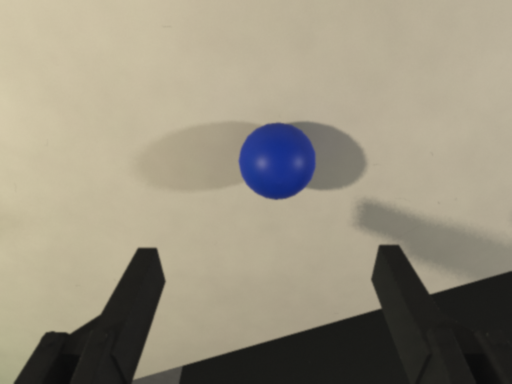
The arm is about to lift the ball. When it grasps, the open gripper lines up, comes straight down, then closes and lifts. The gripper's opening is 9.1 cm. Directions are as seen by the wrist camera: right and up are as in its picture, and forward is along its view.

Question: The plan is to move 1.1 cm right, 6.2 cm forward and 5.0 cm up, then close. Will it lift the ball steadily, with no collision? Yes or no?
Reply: Yes

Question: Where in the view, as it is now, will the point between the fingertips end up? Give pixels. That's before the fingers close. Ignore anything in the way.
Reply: (280, 161)

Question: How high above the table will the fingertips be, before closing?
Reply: 2.9 cm

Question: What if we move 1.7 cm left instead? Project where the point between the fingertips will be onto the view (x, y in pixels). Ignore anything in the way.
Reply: (226, 264)

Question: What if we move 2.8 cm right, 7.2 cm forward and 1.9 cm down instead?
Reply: (306, 269)

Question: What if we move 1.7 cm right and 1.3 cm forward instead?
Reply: (301, 258)

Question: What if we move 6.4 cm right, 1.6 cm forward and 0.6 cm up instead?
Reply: (400, 244)

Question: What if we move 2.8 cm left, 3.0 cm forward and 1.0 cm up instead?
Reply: (210, 231)

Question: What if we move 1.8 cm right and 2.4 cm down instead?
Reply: (308, 319)

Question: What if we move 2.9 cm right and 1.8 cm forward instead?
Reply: (325, 256)

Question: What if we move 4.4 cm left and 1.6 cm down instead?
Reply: (164, 301)
